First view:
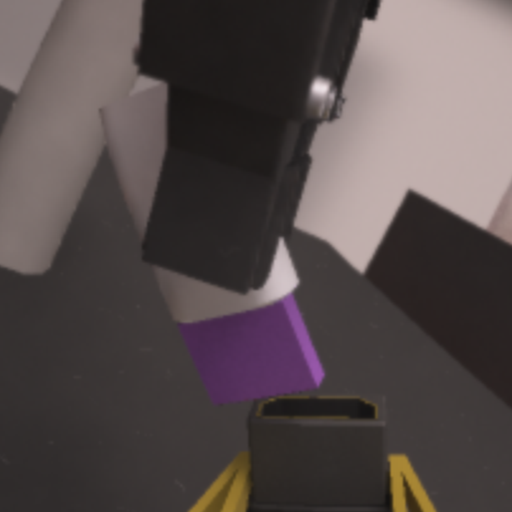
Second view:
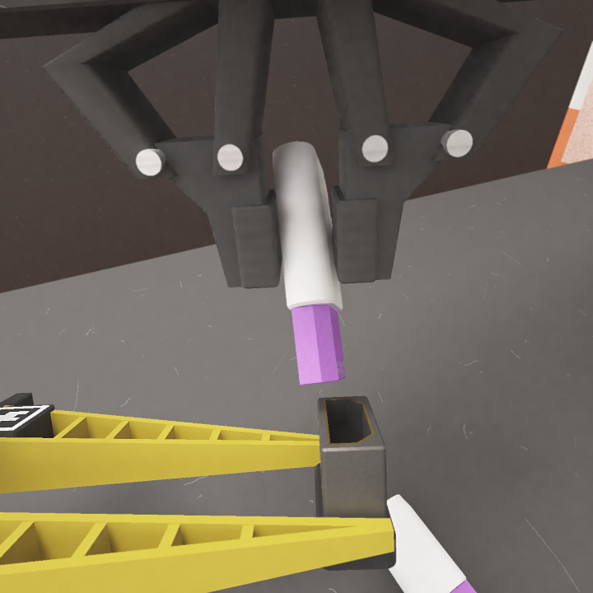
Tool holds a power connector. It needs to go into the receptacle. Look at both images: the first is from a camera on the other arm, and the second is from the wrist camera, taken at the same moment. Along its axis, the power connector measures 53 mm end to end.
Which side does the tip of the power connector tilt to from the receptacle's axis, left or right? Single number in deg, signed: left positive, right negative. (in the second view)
-5
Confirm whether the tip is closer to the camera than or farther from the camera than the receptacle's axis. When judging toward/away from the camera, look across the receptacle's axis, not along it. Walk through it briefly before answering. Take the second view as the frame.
The second view: tip at (326, 380), receptacle at (346, 418)
The first view: tip at (271, 387), receptacle at (318, 407)
Let g be the gap along the axis, d the offset away from the second view's camera, and s the offset to the right in the second view
s ≈ -4.2 mm
In the second view it looks 8.2 mm out along the axis: 0.9 g + 0.43 d + 0.01 s = 8.2
In the first view it looks -7.9 mm across the axis (right is positive): -0.99 d + 0.13 s = -7.9
Solving: g = 5.6 mm, d = 7.4 mm
Answer: farther
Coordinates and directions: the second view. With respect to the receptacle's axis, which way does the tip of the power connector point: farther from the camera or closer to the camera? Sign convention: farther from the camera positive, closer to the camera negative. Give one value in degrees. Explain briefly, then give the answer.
If it were straight, the power connector would be seen about 69° from end-on
It's seen about 88° from end-on
Its tail end leans 88 - 69 = 19° farther from the camera, so its tip points closer to the camera
Answer: -19
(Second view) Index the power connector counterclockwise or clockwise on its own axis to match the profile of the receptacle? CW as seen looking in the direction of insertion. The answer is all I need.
counterclockwise
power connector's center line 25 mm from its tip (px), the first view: (216, 254)
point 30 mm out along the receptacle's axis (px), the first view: (315, 245)
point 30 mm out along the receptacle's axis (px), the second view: (341, 276)
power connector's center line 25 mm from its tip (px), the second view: (312, 273)
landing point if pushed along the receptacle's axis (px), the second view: (327, 404)
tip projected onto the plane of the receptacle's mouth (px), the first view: (272, 415)
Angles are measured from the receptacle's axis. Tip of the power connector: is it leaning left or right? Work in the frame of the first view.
Right.
